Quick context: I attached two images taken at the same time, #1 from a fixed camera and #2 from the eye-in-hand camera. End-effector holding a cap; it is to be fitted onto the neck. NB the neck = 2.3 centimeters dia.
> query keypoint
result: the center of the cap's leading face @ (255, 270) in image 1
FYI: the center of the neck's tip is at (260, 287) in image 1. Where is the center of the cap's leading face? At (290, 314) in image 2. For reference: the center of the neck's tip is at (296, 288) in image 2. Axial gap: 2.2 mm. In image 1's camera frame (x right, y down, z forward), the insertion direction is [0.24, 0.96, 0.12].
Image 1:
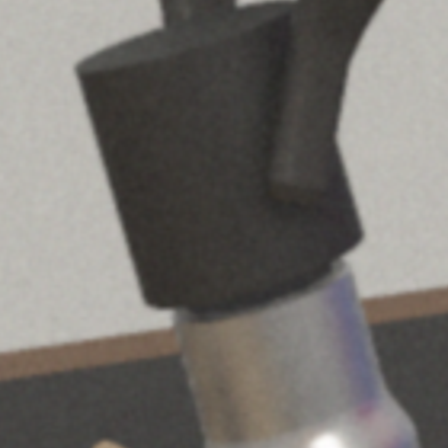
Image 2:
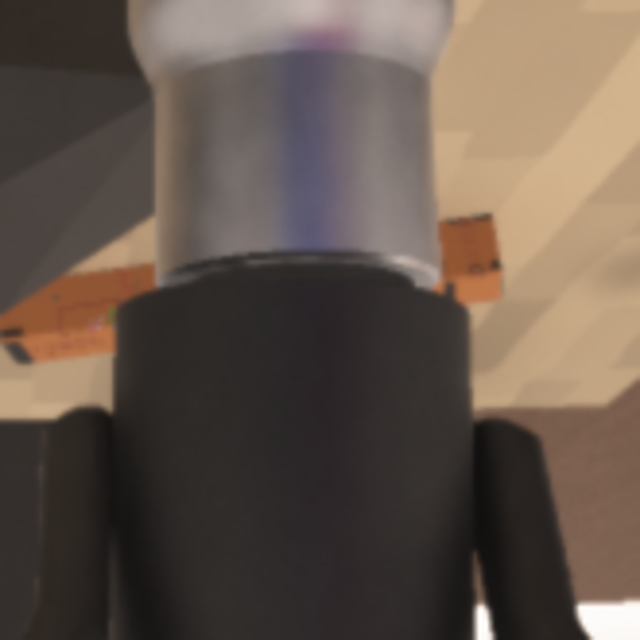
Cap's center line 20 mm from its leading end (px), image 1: (210, 119)
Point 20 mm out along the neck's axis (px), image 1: (218, 136)
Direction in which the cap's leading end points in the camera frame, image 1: [0.26, 0.96, 0.10]
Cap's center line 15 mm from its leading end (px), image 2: (289, 499)
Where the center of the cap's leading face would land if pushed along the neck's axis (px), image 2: (289, 288)
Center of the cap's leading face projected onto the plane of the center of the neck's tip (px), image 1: (259, 286)
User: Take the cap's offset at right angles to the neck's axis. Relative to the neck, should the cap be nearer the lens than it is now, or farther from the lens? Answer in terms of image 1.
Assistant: Nearer
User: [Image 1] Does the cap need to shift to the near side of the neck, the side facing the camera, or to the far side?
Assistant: near
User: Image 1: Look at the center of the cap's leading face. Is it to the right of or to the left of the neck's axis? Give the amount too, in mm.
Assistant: 0.1 mm left
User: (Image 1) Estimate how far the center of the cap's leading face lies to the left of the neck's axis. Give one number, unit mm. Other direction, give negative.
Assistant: 0.1
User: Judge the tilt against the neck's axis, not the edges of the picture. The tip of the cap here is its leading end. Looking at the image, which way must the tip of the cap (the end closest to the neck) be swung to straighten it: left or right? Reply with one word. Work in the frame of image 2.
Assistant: left
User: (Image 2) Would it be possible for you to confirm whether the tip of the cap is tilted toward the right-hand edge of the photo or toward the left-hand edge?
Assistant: It is tilted toward the right-hand edge.
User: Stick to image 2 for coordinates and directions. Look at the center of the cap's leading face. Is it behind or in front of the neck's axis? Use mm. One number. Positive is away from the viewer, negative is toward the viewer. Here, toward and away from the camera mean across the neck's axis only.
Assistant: -0.3
